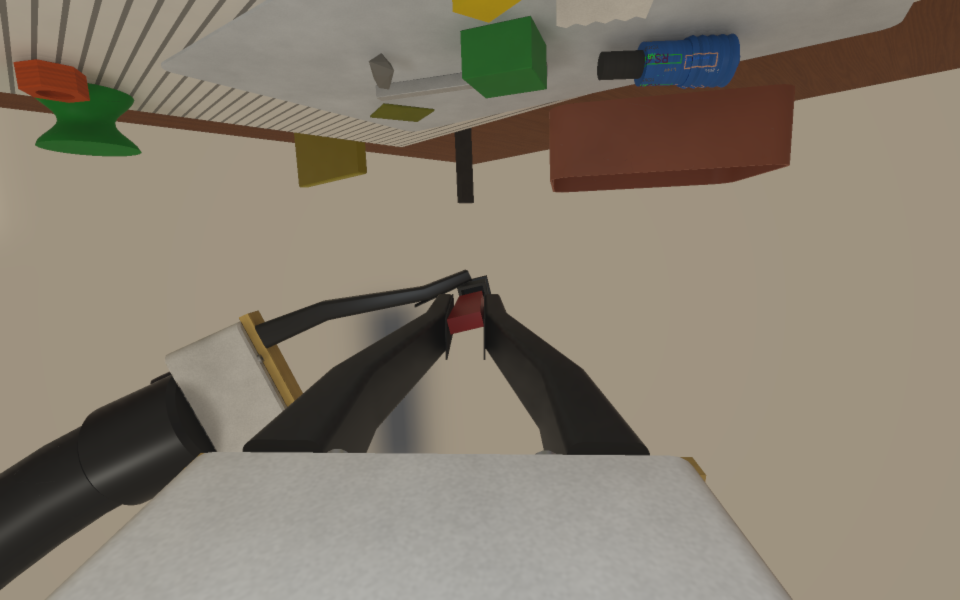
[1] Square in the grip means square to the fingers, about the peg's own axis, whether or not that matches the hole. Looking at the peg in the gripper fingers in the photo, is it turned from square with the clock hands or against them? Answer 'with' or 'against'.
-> against

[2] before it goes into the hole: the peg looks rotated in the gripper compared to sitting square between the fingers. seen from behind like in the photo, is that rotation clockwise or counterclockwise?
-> counterclockwise

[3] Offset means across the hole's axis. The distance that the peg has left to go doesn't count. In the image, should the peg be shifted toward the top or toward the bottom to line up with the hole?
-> Toward the top

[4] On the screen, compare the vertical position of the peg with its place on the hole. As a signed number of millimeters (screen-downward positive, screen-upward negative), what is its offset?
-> +1.2 mm

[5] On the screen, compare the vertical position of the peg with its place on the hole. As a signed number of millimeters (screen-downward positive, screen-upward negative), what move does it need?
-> -1.2 mm
